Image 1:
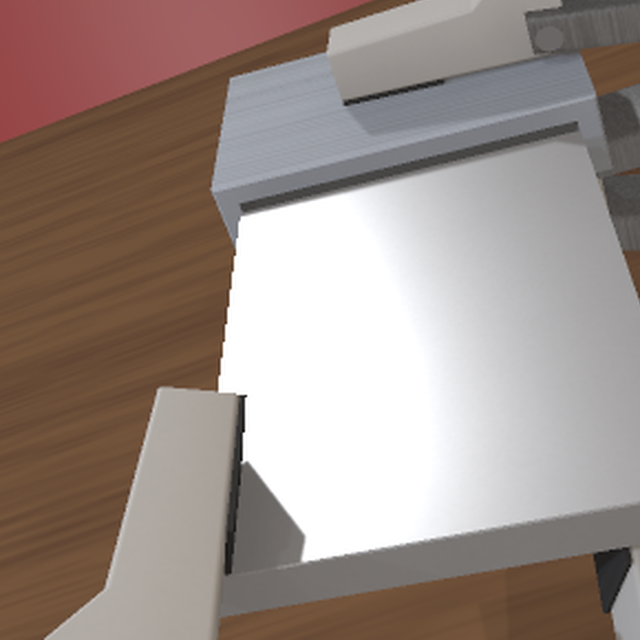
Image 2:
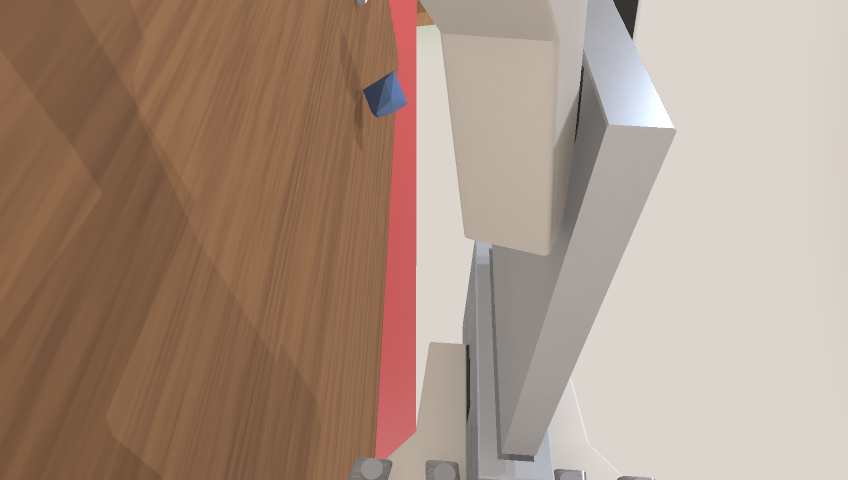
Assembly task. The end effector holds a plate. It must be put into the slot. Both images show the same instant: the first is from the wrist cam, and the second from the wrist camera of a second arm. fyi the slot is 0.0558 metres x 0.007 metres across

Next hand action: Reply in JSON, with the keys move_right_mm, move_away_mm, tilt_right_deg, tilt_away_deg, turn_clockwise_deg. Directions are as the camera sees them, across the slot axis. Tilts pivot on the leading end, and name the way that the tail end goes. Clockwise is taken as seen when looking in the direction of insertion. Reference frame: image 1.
{"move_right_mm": -0.2, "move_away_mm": 0.2, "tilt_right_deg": 0, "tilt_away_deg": 0, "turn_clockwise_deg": 0}
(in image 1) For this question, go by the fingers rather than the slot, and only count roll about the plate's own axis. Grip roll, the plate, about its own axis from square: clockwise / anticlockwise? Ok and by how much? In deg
anticlockwise, 22°
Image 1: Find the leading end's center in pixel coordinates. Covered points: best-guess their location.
(411, 188)
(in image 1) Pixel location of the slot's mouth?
(408, 180)
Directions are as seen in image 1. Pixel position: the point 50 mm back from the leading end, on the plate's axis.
(432, 413)
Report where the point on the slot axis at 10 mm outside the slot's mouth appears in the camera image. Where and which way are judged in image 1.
(412, 216)
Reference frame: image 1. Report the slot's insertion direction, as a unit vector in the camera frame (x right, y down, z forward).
[0.05, -0.50, 0.87]
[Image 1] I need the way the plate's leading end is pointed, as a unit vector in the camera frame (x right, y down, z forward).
[0.05, -0.50, 0.87]
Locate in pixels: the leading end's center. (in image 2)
(510, 332)
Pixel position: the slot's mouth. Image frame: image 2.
(507, 337)
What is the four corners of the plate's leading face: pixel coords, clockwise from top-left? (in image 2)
(491, 243), (516, 244), (535, 456), (501, 453)
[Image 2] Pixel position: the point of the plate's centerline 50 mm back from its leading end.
(557, 146)
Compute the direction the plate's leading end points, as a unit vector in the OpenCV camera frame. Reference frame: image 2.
[-0.03, 0.70, 0.71]
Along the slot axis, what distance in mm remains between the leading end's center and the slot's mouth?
2.5 mm
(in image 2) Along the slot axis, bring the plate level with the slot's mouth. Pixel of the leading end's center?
(508, 338)
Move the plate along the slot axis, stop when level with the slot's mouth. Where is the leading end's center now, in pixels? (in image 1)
(410, 179)
